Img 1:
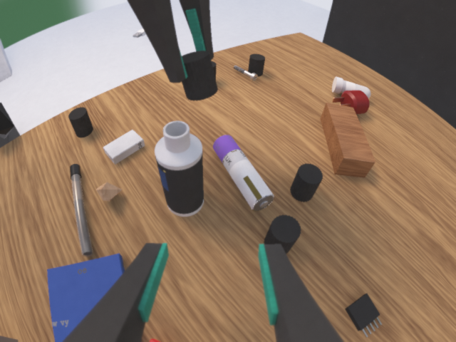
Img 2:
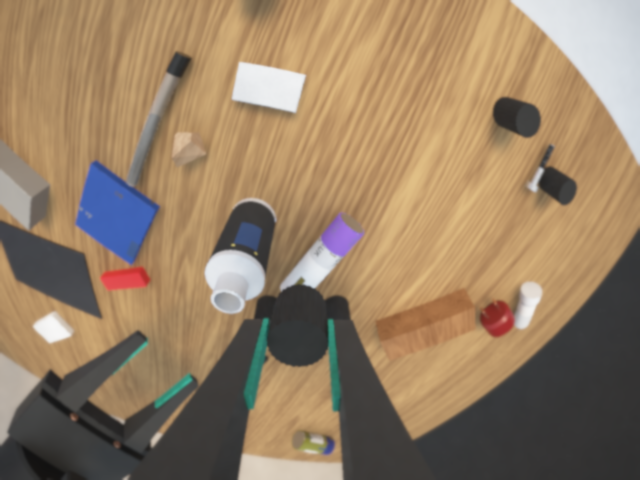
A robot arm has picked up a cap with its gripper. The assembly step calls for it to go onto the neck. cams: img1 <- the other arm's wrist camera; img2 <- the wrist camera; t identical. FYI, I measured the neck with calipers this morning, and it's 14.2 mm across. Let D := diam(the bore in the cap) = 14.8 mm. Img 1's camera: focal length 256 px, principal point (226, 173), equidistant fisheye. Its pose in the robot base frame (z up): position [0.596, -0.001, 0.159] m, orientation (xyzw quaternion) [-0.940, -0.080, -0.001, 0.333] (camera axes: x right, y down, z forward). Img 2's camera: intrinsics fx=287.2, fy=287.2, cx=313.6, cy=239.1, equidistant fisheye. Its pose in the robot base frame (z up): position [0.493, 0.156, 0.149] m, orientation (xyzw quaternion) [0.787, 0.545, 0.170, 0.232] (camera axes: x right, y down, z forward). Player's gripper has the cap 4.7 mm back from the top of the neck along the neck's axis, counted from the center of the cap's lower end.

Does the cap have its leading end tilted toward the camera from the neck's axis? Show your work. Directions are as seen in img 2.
Leading end at (300, 306)
20 mm back along its center line: (297, 338)
If it were straight, that would be at (299, 349)
The difference has a component of 9.2 px toward the camera
At about 1.81 px/mm, that's 9.2 / 1.81 = 5.1 mm
Its tail end leans asin(5.1 / 20) = 15° that way, so its leading end points away from the camera
=> No

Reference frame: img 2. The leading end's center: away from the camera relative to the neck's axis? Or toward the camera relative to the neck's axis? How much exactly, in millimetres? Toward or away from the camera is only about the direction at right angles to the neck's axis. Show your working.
Img 2: leading end at (300, 306), neck at (227, 302)
Img 1: leading end at (202, 92), neck at (176, 128)
Let g be the gap along the axis, d the offset away from img 2's camera, and s the offset to the right in img 2
s ≈ 28.8 mm
In img 2 it looks -6.1 mm out along the axis: 0.75 g + 0.66 d - 0.11 s = -6.1
In img 1 it looks 19.9 mm out along the axis: 0.76 g - 0.53 d + 0.38 s = 19.9
Solving: g = 4.8 mm, d = -9.9 mm
=> Toward, 9.9 mm

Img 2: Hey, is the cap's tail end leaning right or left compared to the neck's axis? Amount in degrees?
Left, 4 deg
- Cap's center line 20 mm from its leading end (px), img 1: (193, 62)
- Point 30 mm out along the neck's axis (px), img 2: (210, 363)
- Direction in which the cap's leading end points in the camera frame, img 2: [0.00, -0.31, 0.95]
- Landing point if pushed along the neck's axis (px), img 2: (300, 297)
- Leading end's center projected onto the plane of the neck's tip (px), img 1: (202, 99)

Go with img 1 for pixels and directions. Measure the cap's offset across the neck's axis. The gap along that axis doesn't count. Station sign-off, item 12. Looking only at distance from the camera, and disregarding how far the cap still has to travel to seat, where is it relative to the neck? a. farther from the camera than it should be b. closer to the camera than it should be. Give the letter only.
a
